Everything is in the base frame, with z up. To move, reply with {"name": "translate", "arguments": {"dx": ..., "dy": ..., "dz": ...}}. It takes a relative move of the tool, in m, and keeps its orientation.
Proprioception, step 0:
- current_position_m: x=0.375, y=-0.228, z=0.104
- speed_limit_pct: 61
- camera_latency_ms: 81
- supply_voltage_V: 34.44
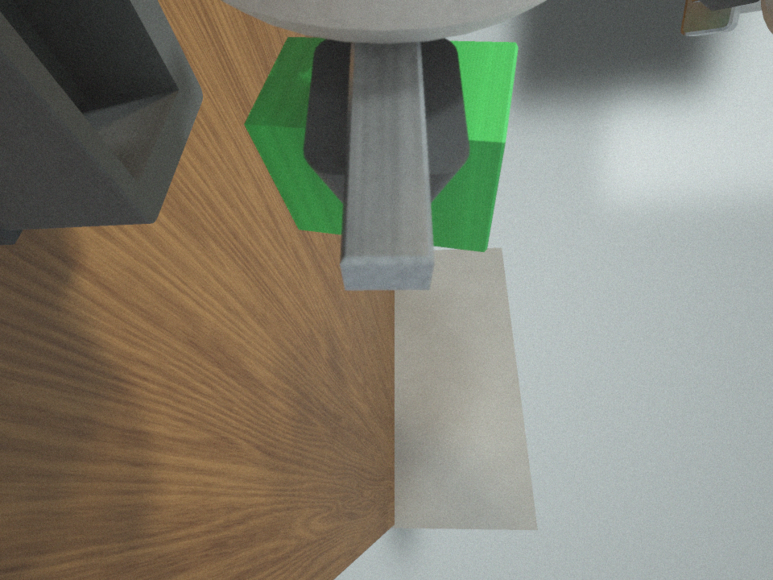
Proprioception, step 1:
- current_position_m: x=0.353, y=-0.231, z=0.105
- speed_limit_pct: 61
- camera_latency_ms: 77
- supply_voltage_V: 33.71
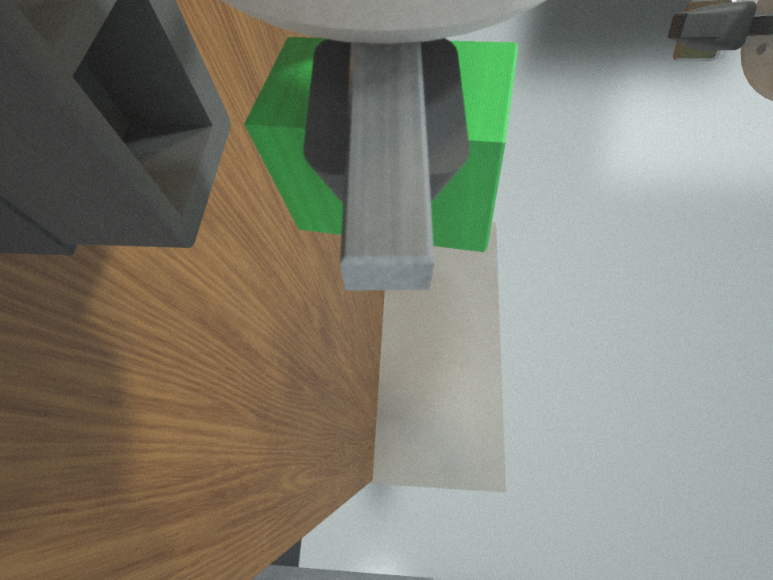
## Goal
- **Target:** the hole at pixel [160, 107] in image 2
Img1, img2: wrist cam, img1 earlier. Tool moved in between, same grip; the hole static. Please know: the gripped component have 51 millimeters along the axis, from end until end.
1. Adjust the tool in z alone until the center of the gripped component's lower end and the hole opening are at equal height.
{"name": "translate", "arguments": {"dx": 0.000, "dy": 0.000, "dz": -0.034}}
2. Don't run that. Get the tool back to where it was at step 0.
{"name": "translate", "arguments": {"dx": 0.022, "dy": 0.003, "dz": -0.001}}
